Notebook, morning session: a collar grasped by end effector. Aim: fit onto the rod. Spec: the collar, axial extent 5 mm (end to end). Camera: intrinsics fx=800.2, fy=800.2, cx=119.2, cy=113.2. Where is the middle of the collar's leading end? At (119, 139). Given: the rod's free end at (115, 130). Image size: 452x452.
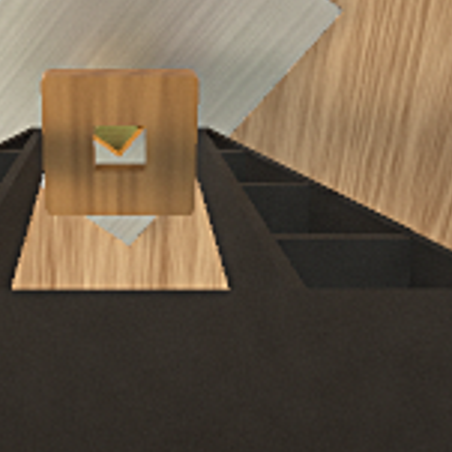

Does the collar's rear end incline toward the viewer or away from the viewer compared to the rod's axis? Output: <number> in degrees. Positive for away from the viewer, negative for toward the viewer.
0
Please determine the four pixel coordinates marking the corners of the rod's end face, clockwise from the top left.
(112, 109), (138, 128), (118, 151), (92, 133)
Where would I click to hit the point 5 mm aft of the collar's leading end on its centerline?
(119, 148)
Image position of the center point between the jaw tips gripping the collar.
(119, 148)
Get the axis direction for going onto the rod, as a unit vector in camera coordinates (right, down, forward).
[0.00, -0.37, 0.93]
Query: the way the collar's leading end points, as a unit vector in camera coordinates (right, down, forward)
[0.00, -0.37, 0.93]
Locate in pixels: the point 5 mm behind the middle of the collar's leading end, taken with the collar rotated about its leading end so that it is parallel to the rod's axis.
(119, 148)
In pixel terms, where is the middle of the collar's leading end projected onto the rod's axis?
(115, 139)
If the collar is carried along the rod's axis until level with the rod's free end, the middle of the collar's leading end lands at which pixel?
(119, 130)
